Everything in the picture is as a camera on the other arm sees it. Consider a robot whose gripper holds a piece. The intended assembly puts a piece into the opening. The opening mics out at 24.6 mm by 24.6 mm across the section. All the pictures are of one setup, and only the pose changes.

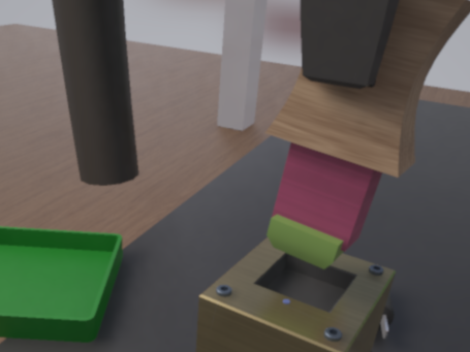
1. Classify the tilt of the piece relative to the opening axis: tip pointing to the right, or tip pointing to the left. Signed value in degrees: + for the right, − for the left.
-6
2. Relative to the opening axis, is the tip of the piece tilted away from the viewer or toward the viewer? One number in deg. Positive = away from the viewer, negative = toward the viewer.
-4
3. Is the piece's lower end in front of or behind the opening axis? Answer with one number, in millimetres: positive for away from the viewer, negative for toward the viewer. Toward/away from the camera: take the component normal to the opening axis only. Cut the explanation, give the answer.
2
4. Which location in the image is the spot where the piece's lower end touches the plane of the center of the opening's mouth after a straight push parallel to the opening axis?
[303, 275]

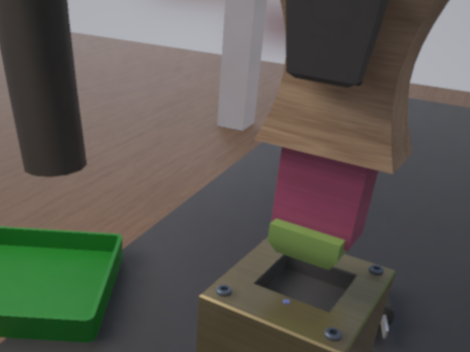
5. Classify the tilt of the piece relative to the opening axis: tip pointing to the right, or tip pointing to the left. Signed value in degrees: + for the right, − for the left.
0
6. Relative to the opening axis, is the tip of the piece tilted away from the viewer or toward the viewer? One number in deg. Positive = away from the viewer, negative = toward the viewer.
0
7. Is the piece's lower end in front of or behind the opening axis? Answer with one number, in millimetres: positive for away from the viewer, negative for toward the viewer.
0
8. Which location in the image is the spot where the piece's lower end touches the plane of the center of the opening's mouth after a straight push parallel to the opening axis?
[306, 279]

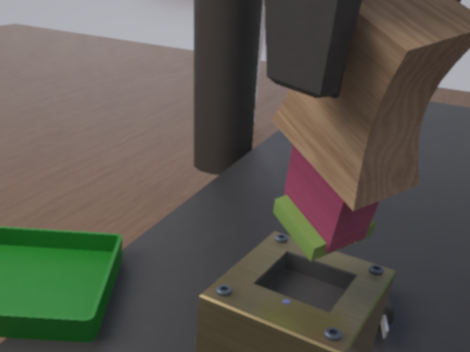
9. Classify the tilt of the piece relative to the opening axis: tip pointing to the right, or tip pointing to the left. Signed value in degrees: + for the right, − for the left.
-3
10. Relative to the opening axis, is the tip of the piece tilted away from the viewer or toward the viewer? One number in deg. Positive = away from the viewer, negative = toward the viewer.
21
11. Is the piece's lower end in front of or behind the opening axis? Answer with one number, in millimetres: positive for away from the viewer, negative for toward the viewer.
5
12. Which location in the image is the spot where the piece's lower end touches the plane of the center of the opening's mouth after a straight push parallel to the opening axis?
[311, 271]

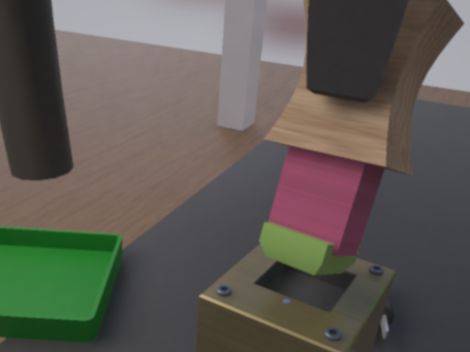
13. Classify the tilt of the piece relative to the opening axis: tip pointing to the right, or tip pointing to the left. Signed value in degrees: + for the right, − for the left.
-6
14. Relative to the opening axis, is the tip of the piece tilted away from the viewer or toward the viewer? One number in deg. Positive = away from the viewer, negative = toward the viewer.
-20
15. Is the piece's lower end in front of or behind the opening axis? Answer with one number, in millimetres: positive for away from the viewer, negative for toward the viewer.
-6
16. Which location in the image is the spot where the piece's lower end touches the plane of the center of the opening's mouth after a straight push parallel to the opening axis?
[299, 288]

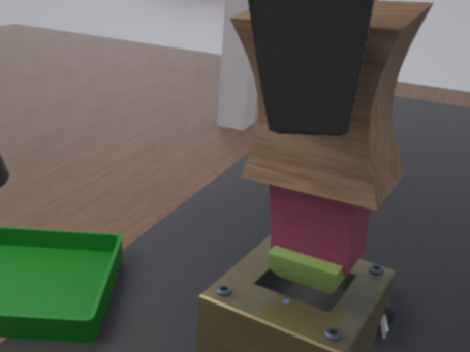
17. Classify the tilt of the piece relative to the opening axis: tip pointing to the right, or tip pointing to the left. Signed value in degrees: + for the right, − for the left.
7
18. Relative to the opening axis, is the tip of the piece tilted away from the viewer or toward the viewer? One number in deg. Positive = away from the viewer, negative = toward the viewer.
9
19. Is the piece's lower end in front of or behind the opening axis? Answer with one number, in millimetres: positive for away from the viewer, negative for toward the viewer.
-3
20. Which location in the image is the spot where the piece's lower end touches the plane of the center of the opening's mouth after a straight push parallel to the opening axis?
[313, 285]
